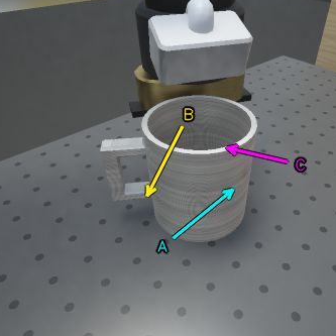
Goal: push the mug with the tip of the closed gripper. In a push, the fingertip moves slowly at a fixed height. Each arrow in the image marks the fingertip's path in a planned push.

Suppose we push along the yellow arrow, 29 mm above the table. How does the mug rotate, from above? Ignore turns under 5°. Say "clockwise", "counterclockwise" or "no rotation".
counterclockwise
